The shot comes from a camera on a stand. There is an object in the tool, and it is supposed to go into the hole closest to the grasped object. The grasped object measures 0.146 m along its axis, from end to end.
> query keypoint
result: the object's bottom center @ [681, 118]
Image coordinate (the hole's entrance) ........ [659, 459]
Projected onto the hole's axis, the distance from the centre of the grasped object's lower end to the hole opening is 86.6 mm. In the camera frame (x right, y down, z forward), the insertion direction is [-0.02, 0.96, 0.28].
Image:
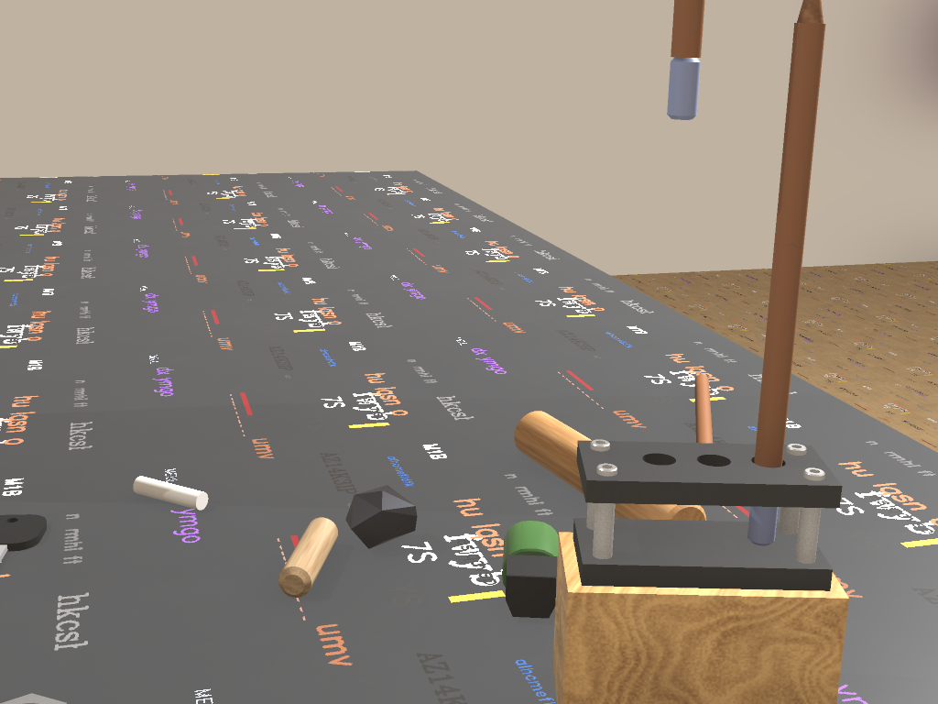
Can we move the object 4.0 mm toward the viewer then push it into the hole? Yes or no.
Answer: Yes. It's already straight, so go ahead.
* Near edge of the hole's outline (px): [658, 465]
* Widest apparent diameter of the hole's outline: 34 px
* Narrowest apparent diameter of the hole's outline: 12 px
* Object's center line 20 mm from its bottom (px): [687, 33]
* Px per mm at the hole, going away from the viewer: 1.4
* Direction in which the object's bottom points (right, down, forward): [-0.02, 0.96, 0.28]
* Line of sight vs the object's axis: 85 deg
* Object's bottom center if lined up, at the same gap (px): [682, 120]
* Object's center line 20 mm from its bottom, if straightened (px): [687, 33]
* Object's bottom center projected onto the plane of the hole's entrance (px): [658, 453]
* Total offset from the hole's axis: 4.0 mm
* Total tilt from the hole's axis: 0 deg
